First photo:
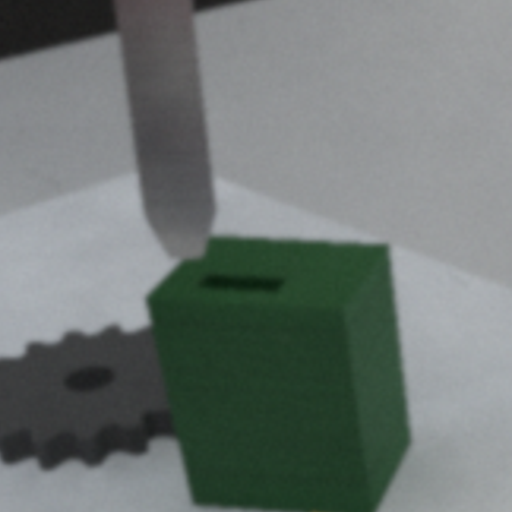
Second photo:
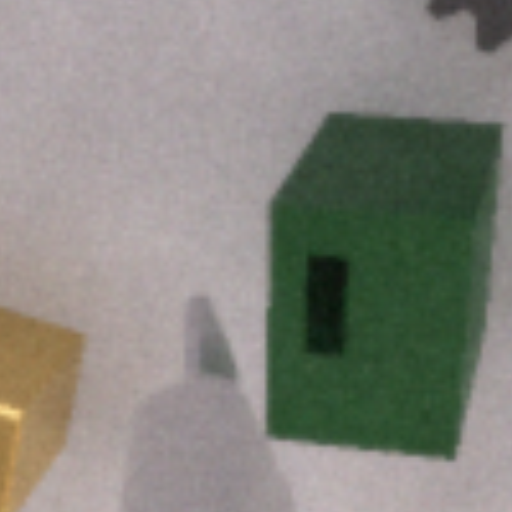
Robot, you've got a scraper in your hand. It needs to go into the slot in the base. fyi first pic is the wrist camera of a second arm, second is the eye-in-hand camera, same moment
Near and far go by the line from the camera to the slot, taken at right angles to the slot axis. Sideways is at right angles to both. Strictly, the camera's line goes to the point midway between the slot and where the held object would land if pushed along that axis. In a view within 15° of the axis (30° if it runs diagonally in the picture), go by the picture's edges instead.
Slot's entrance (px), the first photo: (240, 282)
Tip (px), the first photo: (186, 258)
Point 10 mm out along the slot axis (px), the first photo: (231, 233)
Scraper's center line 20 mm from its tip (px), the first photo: (171, 143)
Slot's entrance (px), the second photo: (325, 307)
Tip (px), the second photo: (211, 313)
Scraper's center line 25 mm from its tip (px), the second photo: (212, 383)
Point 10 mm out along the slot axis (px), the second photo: (312, 334)
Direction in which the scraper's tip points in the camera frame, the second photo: [0.00, -0.42, 0.91]
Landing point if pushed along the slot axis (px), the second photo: (230, 283)
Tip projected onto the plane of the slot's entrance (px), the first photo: (198, 315)

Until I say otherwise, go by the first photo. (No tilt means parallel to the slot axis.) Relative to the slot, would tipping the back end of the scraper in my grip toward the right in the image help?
No

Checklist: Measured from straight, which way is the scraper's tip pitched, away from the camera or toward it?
The tip is pitched 14.5° toward the camera.

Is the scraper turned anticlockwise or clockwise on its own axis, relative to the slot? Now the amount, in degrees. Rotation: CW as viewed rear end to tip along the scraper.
24.0 degrees anticlockwise

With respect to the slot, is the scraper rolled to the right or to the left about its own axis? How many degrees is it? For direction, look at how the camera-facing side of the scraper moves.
24.0 degrees right

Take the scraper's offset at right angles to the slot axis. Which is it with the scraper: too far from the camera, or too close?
Too close to the camera, 11.8 mm.

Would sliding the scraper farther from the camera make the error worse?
No
